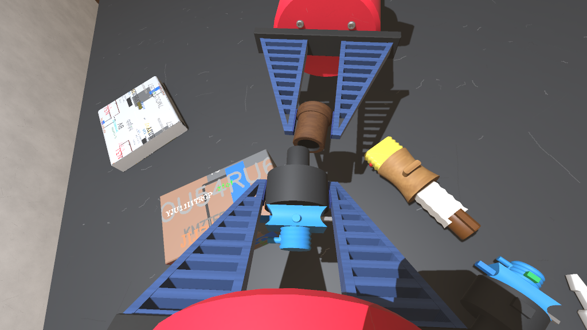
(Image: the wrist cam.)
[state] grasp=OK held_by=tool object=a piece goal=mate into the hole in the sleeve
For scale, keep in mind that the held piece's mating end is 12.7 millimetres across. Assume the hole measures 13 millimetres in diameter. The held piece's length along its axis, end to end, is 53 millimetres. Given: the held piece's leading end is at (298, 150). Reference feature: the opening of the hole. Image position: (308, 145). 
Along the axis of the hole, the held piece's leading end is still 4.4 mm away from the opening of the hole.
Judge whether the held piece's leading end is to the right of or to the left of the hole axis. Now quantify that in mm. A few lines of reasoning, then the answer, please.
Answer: Tip at (298, 150), hole at (308, 145)
Gap along the axis ≈ 4.4 mm
Pushed straight in, it lands at (299, 144)
Its miss has a component of 8.6 px left
Scale that way ≈ 1.75 px/mm
Offset = 8.6 / 1.75 = 4.9 mm
Final answer: Left, 4.9 mm

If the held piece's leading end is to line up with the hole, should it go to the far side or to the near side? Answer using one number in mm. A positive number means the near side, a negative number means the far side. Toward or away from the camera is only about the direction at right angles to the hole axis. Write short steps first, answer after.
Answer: Tip at (298, 150), hole at (308, 145)
Gap along the axis ≈ 4.4 mm
Pushed straight in, it lands at (299, 144)
Its miss has a component of 0.4 px to the far side
Scale that way ≈ 0.85 px/mm
Offset = 0.4 / 0.85 = 0.5 mm
Final answer: 0.5

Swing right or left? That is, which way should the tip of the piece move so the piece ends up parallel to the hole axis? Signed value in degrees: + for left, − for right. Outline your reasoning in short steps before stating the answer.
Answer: Tip at (298, 150)
50 mm back along its center line: (295, 242)
If it were straight, that would be at (277, 240)
The difference has a component of 17.5 px right
At about 2.08 px/mm, that's 17.5 / 2.08 = 8.4 mm
Its back end leans asin(8.4 / 50) = 10° that way, so its tip points left
Final answer: -10
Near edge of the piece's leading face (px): (299, 145)
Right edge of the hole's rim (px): (319, 147)
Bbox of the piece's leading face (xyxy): [287, 145, 309, 155]
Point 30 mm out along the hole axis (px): (297, 195)
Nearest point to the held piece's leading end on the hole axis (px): (306, 152)
